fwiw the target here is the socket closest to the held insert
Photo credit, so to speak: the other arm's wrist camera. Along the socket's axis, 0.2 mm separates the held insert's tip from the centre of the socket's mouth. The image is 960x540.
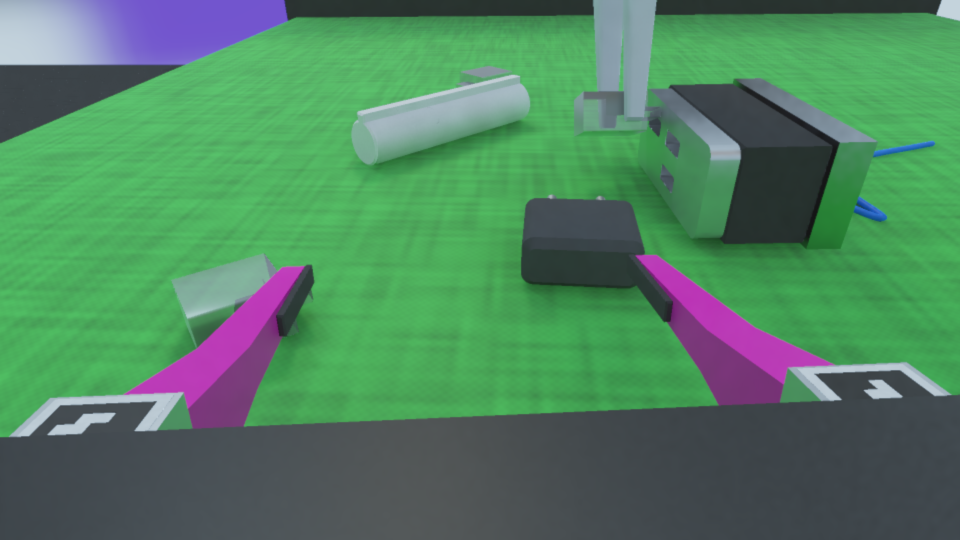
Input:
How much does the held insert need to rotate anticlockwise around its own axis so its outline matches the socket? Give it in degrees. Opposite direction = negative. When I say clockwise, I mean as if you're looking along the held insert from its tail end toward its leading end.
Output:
-23
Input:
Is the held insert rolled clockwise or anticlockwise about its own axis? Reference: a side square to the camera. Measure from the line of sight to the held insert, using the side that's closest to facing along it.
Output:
Anticlockwise
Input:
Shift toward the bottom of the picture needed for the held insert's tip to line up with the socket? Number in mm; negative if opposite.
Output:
+4.4
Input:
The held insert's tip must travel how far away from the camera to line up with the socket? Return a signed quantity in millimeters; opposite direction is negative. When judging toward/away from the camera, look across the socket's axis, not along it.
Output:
+1.5
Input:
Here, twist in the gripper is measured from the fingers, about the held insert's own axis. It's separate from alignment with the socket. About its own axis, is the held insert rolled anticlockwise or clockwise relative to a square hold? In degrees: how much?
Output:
0°
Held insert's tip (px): (655, 113)
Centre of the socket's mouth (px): (654, 124)
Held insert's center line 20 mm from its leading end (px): (610, 114)
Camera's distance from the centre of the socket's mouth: 27.4 cm
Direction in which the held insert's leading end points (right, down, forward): [1.00, -0.02, 0.00]
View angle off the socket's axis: 73°
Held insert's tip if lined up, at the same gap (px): (654, 124)
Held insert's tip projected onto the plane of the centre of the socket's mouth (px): (656, 113)
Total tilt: 0°
